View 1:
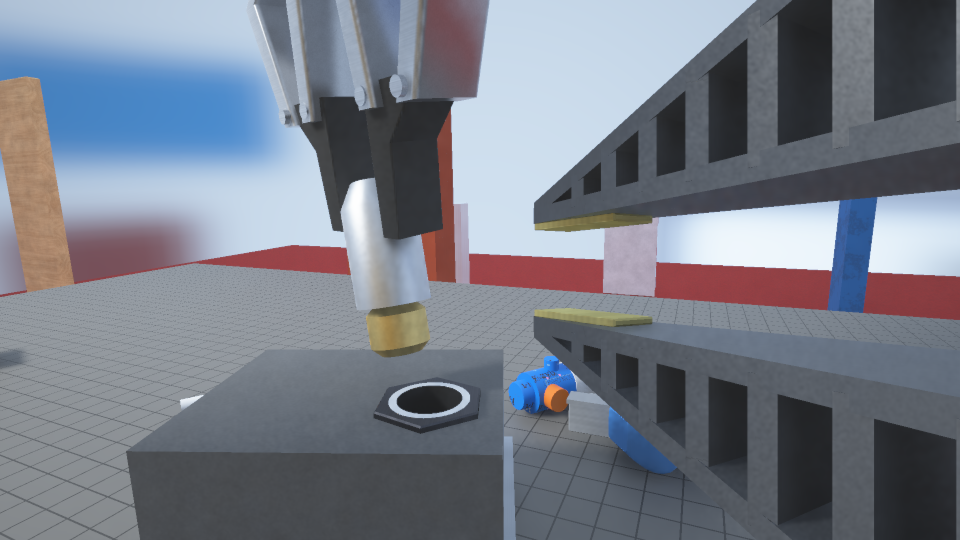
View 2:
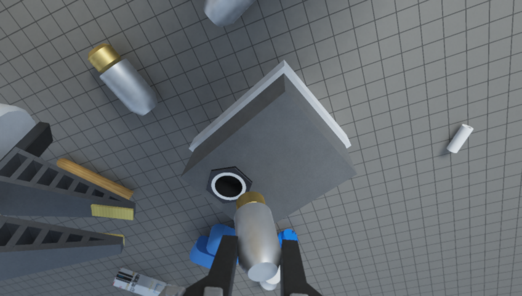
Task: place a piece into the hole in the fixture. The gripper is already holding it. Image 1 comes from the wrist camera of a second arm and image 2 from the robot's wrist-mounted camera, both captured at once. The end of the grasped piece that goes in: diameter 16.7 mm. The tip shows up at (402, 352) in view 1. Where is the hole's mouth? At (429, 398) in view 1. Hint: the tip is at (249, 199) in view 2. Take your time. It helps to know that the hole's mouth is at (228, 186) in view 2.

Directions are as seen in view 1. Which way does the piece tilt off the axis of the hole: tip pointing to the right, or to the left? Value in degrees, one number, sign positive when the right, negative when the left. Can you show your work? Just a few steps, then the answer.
Tip at (402, 352)
30 mm back along its center line: (385, 247)
If it were straight, that would be at (397, 246)
The difference has a component of 12.8 px to the left
At about 3.68 px/mm, that's 12.8 / 3.68 = 3.5 mm
Its back end leans asin(3.5 / 30) = 7° that way, so its tip points to the right
Answer: 7
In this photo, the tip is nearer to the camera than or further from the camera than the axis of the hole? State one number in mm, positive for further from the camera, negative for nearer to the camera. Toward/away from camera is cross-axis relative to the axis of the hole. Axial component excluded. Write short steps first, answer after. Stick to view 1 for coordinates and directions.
View 1: tip at (402, 352), hole at (429, 398)
View 2: tip at (249, 199), hole at (228, 186)
Let g be the gap along the axis, d the offset away from view 1's camera, and s the offset to the right in view 1
s ≈ -6.8 mm
In view 1 it looks 13.3 mm out along the axis: 0.91 g + 0.42 d + 0.01 s = 13.3
In view 2 it looks 14.0 mm across the axis (right is positive): 0.92 d - 0.39 s = 14.0
Solving: g = 9.0 mm, d = 12.3 mm
Answer: 12.3
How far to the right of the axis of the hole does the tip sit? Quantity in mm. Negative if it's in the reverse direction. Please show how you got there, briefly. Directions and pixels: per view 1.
Tip at (402, 352), hole at (429, 398)
Gap along the axis ≈ 9.1 mm
Pushed straight in, it lands at (403, 382)
Its miss has a component of 25.1 px to the left
Scale that way ≈ 3.68 px/mm
Offset = 25.1 / 3.68 = 6.8 mm
Answer: -6.8
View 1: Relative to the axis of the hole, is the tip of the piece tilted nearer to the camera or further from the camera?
nearer
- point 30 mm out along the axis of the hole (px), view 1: (425, 287)
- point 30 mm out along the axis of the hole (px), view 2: (220, 222)
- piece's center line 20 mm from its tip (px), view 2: (254, 224)
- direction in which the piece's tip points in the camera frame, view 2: [-0.15, -0.51, 0.85]
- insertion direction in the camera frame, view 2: [0.05, -0.51, 0.86]
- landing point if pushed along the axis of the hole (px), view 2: (251, 189)
